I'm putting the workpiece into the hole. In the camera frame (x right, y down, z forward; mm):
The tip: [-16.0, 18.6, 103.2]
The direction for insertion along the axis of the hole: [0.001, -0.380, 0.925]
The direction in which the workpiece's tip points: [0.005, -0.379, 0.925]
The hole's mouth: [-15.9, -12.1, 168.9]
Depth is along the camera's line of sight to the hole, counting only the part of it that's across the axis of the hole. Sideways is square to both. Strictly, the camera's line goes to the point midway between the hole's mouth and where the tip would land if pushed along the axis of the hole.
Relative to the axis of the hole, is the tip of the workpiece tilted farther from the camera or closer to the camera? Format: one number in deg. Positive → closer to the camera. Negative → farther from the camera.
0

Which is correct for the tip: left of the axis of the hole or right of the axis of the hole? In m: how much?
0.0009 m right

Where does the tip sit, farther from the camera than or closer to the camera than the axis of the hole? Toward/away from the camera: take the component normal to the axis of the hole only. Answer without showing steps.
Farther
